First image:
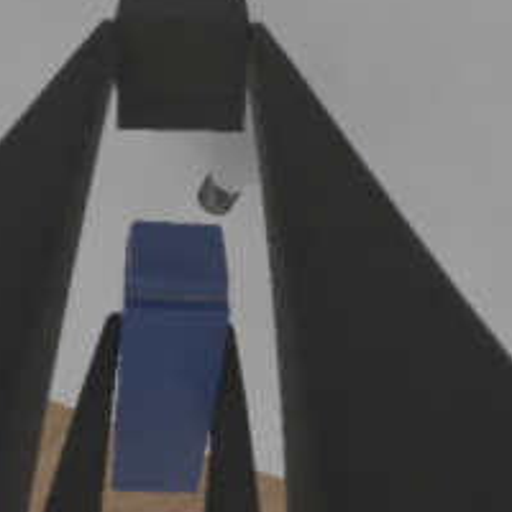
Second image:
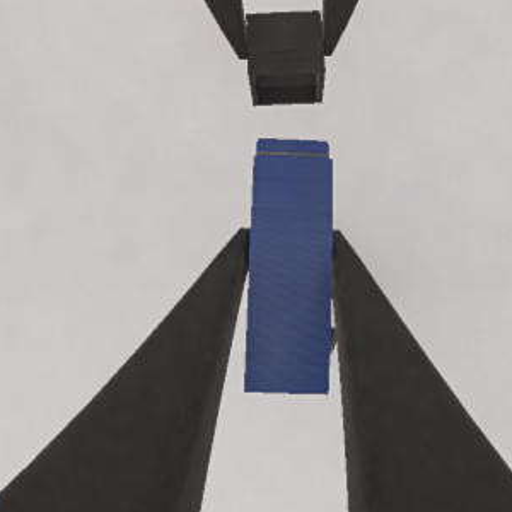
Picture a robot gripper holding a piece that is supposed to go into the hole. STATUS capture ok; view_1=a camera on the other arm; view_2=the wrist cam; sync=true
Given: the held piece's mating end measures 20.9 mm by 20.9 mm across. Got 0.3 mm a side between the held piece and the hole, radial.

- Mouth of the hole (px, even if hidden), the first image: (181, 102)
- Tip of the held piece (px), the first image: (178, 248)
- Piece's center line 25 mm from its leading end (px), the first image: (168, 334)
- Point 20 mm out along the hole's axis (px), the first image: (180, 182)
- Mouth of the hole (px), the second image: (287, 88)
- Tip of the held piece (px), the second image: (291, 151)
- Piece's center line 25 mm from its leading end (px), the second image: (289, 232)
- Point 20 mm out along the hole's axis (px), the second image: (290, 142)
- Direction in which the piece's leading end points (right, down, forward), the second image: [0.04, -0.98, 0.18]
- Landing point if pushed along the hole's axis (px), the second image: (286, 70)
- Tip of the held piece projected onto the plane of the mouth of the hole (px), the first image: (180, 133)
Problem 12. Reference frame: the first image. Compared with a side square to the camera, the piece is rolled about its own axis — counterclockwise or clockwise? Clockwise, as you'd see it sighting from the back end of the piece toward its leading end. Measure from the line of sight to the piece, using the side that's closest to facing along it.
Clockwise
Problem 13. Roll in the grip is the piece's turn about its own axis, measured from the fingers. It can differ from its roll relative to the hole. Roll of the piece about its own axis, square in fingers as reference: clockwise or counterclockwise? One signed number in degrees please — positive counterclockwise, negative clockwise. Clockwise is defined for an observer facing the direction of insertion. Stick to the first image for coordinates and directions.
-3.3
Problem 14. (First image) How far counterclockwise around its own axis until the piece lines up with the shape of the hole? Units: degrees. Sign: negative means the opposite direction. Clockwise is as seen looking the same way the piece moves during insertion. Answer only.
3.3
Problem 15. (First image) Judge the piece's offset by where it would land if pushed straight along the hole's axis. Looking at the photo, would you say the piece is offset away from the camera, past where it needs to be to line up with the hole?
No
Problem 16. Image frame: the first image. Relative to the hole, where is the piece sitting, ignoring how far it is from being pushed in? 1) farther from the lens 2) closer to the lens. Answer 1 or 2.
2
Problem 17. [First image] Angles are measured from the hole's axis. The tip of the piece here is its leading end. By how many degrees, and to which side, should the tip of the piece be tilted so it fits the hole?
3.8° to the left
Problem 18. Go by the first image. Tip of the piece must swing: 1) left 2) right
1
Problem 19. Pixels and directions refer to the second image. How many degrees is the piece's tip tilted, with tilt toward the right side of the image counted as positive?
3.8°
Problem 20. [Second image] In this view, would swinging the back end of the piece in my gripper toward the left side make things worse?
Yes
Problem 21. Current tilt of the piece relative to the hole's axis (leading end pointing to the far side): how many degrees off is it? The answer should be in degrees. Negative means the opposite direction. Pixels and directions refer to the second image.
0.8
